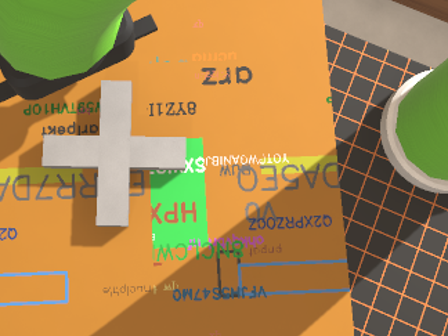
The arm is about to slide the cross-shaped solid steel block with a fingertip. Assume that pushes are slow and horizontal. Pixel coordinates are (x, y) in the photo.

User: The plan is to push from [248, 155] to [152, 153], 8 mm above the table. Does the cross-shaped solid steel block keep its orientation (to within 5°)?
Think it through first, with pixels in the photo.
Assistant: In the photo, it goes mostly left.
The center of mass is at [114, 152].
The push's line passes through the center of mass.
Pushing left, through the center of mass, slides it with almost no turn.
Answer: Yes.
